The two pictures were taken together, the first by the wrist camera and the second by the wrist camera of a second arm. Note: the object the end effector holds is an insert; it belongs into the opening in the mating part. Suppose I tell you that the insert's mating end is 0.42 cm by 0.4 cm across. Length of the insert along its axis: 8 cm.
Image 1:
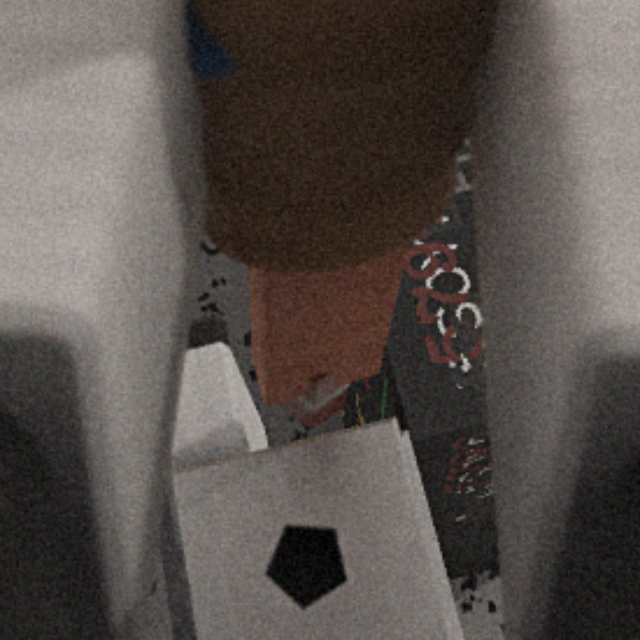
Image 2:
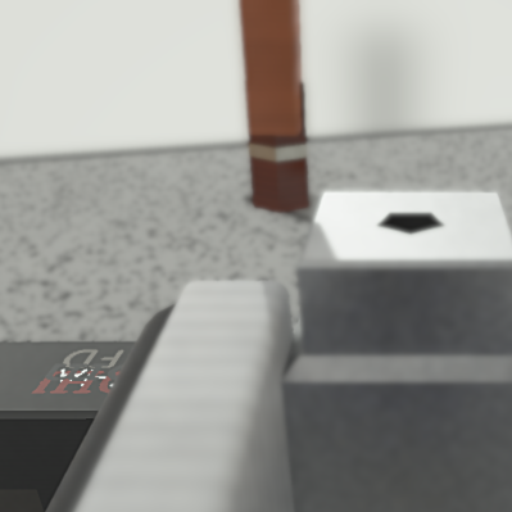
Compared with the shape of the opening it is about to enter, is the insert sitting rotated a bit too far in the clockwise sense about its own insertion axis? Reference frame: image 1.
No
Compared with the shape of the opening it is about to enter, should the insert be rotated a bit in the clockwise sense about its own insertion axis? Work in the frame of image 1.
Yes
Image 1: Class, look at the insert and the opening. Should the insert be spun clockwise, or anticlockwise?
clockwise
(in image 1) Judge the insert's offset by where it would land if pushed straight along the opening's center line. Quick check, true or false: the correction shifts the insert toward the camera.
True
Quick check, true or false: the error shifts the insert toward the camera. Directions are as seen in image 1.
False
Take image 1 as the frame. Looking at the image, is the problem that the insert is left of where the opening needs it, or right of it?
It's right of it.
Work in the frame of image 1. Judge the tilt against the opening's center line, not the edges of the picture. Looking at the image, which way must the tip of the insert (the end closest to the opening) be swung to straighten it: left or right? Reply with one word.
right
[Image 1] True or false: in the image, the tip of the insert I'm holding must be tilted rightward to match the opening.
True
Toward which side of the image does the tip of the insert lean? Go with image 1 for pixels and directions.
Left
